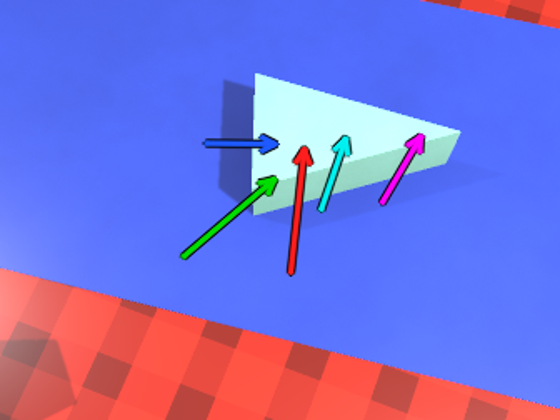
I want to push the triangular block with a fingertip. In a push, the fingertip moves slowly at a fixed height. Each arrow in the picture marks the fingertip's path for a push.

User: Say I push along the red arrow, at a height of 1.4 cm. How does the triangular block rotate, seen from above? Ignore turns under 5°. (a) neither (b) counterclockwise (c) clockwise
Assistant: c
